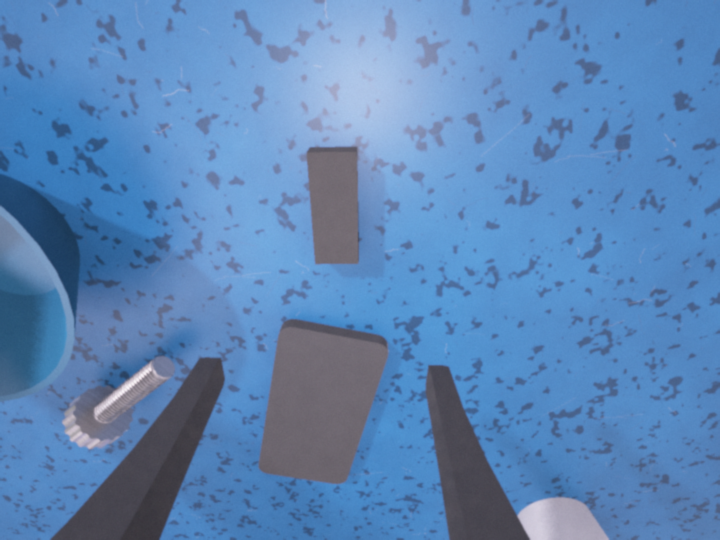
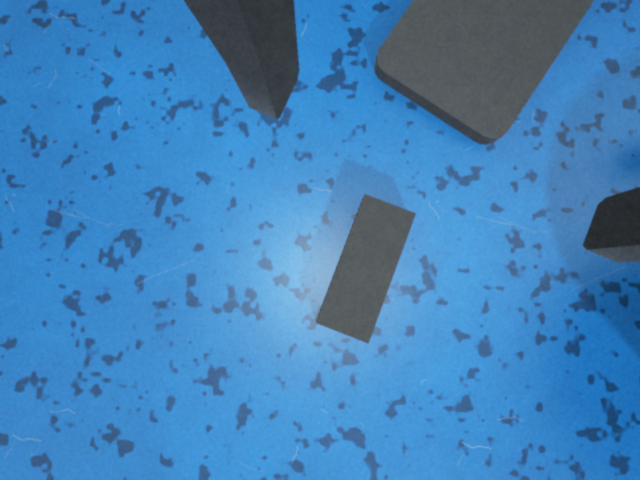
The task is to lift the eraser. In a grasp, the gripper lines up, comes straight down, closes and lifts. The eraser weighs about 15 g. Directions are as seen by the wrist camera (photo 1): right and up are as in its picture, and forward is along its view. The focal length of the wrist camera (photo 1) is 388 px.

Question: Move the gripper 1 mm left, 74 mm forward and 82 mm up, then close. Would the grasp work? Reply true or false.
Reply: true

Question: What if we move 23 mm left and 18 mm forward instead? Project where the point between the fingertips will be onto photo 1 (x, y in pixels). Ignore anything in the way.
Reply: (263, 358)

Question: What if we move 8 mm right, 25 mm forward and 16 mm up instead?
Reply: (352, 312)

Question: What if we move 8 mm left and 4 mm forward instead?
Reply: (300, 368)

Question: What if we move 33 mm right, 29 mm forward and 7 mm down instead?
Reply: (416, 369)
